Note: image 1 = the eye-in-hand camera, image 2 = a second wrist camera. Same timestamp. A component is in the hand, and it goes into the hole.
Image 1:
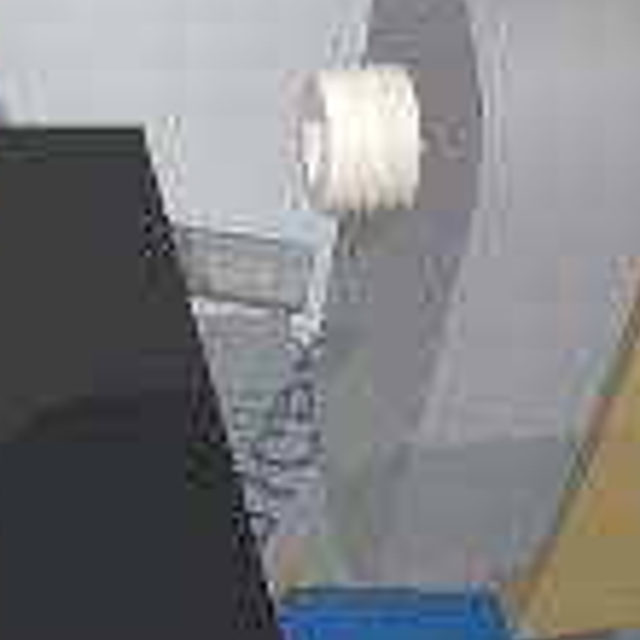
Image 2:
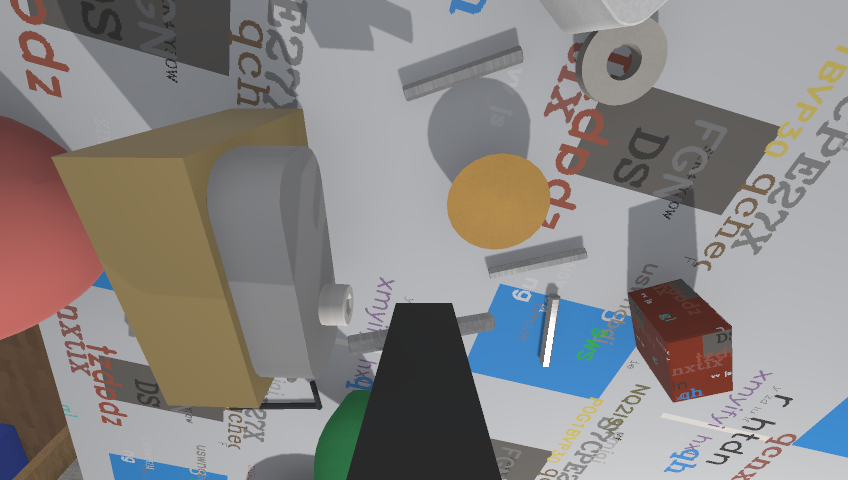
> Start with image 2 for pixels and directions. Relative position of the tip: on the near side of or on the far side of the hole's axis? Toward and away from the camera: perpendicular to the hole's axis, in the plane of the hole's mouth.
near side
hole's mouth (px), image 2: [349, 304]
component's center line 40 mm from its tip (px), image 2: [484, 322]
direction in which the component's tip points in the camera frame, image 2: [-0.97, 0.11, -0.24]
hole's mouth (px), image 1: [312, 142]
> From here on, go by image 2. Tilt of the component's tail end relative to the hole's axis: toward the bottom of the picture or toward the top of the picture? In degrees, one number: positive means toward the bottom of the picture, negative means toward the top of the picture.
-10.6
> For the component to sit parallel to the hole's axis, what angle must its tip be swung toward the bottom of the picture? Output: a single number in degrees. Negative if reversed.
-10.6
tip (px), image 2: [348, 345]
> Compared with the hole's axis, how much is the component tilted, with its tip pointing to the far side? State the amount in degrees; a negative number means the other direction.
-13.7
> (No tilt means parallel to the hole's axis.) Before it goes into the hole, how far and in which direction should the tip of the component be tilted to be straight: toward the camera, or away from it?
13.7° away from the camera
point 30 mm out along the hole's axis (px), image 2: [444, 307]
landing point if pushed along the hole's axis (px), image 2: [335, 345]
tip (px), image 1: [311, 280]
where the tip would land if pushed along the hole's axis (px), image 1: [358, 277]
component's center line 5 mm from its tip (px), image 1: [245, 270]
